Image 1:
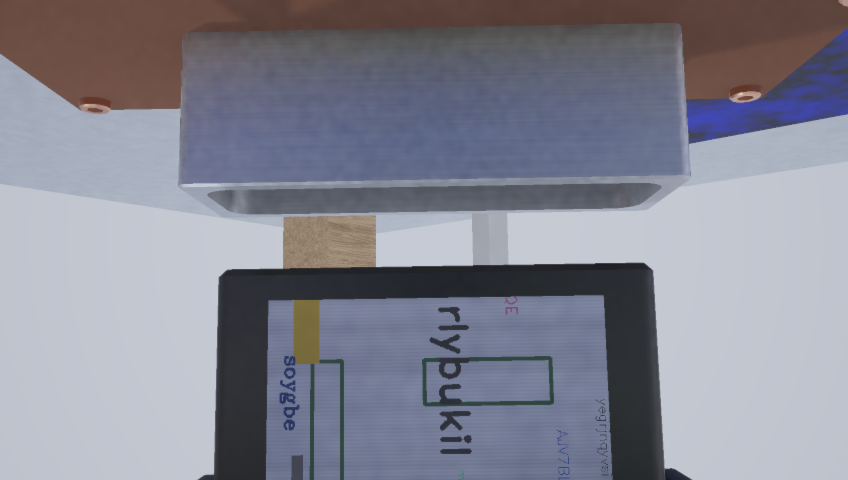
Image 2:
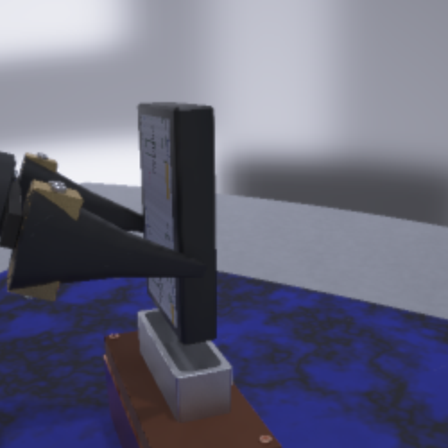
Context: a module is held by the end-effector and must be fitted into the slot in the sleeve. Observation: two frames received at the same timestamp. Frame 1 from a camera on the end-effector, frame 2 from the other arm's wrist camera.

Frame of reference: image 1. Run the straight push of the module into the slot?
Yes. It's lined up and straight, so push it straight in.
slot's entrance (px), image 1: (434, 200)
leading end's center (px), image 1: (435, 271)
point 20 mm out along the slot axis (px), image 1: (436, 322)
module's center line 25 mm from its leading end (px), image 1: (437, 429)
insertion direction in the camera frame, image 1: [-0.01, -0.99, 0.15]
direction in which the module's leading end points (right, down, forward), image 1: [-0.01, -0.99, 0.15]
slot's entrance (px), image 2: (179, 336)
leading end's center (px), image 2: (178, 314)
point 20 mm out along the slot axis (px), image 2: (178, 299)
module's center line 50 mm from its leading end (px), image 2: (175, 214)
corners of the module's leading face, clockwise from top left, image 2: (148, 294), (174, 290), (215, 340), (184, 345)
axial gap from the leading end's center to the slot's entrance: 11.7 mm
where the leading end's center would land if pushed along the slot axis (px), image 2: (179, 336)
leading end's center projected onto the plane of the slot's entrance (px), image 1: (434, 200)
